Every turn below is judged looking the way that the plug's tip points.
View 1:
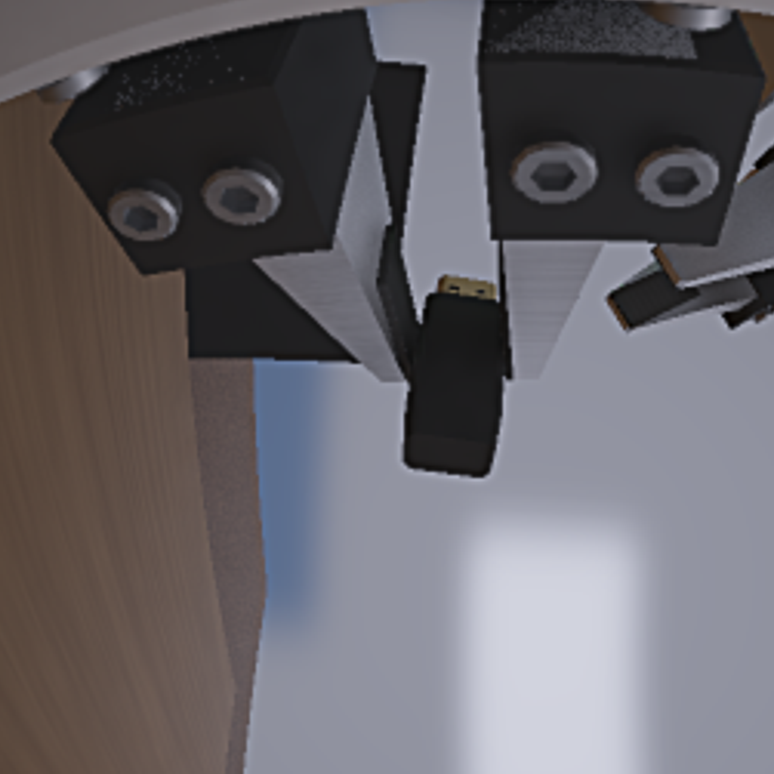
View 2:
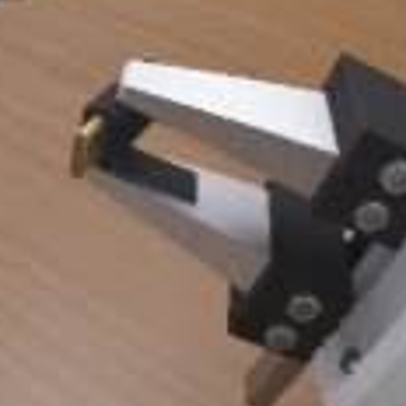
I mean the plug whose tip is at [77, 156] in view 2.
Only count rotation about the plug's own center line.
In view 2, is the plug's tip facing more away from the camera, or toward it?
Toward
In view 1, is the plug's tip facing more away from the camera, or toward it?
Away
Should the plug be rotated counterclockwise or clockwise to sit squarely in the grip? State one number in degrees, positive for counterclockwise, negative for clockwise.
+13
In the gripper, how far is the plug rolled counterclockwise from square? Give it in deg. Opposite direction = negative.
-13
